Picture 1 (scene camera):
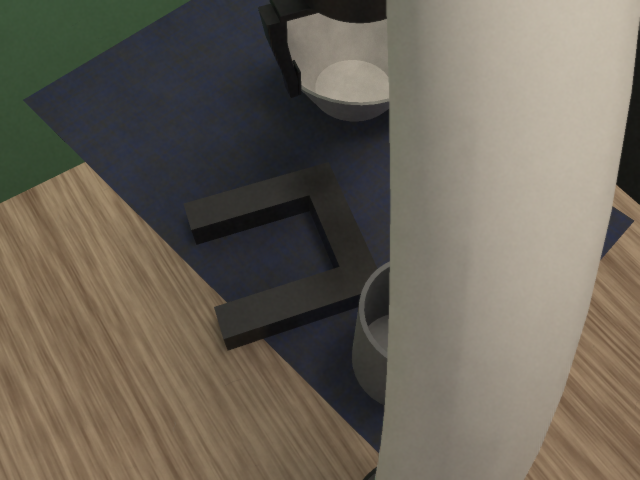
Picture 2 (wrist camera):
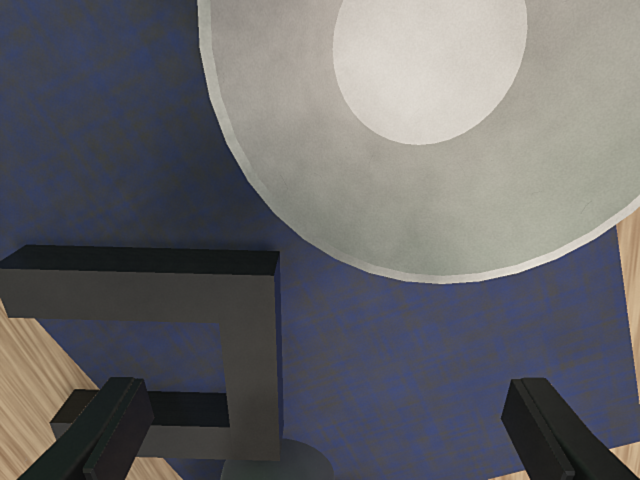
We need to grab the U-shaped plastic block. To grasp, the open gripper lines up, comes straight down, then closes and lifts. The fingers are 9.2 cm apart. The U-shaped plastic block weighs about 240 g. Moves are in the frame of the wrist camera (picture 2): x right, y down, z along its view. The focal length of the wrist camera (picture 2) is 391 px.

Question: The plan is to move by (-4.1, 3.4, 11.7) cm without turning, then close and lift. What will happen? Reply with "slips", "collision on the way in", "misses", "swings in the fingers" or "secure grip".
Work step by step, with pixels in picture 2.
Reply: Open fingertips: (167, 374) and (331, 374)
Their height above the table: 2.2 cm
Way in: clear.
The fingers overlap it by 0.4 cm from their tips.
Width at the pads: 2.8 cm
Once gripped, the pads press on it head-on.
Weight: about 240 g
Center of mass: (182, 361), 4.3 cm horizontally from the middle of where it's gripped
The pads can hold that.
Answer: secure grip

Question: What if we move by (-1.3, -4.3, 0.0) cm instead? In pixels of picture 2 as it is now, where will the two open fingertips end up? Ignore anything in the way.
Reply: (100, 234) and (454, 232)

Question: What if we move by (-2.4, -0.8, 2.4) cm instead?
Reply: (109, 343) and (395, 343)

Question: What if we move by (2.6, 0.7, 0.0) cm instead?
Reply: (248, 425) and (604, 426)

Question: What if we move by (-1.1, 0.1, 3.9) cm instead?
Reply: (166, 355) and (421, 355)
